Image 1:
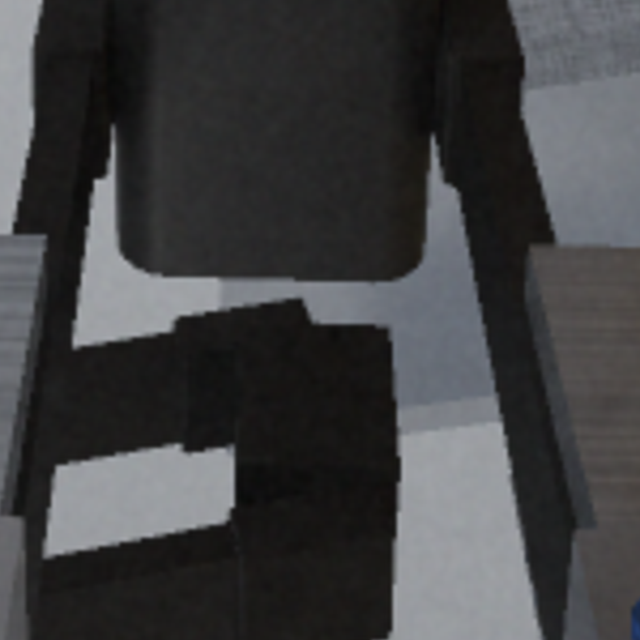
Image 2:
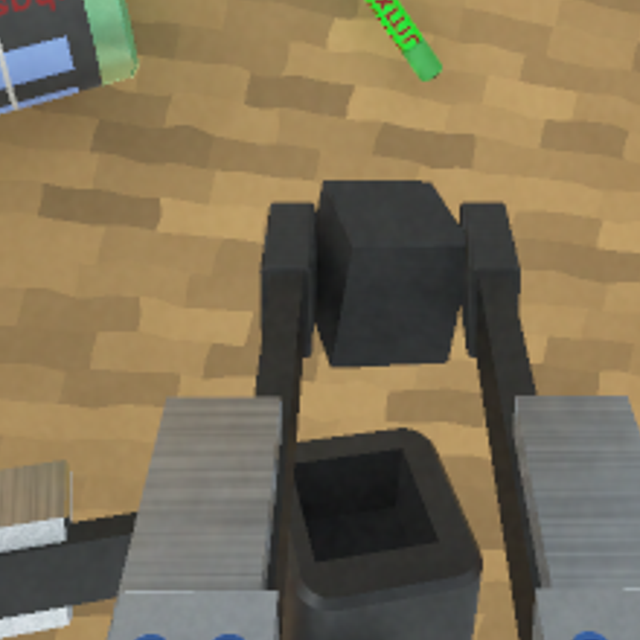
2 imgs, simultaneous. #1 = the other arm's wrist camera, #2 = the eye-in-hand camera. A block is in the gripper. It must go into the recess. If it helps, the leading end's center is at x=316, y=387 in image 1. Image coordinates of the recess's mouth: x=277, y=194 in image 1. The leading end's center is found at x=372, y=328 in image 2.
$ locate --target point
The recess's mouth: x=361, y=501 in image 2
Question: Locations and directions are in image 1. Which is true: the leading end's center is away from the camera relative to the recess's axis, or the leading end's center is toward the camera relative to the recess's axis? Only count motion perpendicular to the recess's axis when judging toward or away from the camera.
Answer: Away

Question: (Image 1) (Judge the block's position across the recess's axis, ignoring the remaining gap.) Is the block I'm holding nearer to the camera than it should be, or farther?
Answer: It's farther than it should be.

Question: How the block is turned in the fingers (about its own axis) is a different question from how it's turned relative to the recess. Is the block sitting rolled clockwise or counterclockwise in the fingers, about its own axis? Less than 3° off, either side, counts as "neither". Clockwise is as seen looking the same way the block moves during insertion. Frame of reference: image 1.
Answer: Counterclockwise

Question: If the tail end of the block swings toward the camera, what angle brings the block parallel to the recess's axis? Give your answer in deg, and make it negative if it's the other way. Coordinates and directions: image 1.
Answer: 5
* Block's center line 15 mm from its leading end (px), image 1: x=312, y=460
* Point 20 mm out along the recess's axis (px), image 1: x=274, y=312
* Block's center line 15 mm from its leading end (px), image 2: x=386, y=259
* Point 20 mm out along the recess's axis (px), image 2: x=370, y=414
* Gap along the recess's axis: 0.0341 m
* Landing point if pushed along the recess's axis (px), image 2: x=358, y=476
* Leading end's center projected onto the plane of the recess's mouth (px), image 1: x=322, y=191
